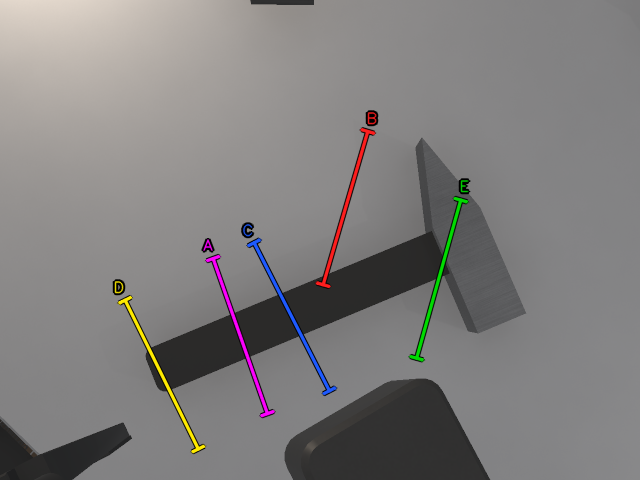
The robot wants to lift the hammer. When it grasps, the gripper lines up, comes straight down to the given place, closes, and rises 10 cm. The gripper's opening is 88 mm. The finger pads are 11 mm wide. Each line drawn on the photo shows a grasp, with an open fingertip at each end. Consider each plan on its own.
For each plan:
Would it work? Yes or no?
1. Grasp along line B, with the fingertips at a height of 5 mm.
No
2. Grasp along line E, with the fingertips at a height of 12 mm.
No
